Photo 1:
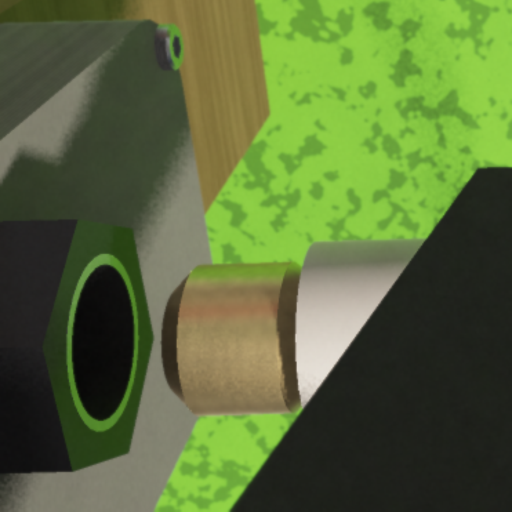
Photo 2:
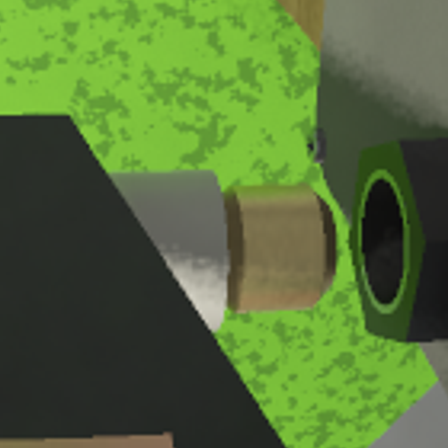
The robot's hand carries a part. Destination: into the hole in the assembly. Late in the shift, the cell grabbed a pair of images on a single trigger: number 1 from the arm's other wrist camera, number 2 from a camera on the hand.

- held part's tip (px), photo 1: (179, 340)
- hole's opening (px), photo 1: (104, 341)
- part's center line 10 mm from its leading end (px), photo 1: (278, 337)
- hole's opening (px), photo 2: (382, 241)
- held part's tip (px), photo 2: (324, 245)
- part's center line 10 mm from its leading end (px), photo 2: (245, 248)
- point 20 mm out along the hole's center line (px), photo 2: (225, 249)
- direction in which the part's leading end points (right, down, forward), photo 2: [1.00, -0.02, 0.00]
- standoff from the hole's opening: 7.6 mm
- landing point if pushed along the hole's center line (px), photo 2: (382, 242)
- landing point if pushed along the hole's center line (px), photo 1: (104, 342)
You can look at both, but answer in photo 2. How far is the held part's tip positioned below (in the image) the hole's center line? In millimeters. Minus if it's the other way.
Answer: 0.1
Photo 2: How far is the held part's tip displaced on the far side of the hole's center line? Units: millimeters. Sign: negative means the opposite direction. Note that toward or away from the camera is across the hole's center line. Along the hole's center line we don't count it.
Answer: -0.1
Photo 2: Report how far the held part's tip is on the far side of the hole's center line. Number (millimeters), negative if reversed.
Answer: -0.1
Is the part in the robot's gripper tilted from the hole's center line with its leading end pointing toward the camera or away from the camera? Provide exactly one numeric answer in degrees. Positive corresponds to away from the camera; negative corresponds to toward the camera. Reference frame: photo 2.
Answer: 0
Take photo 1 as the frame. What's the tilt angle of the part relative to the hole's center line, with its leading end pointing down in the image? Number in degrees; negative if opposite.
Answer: 0
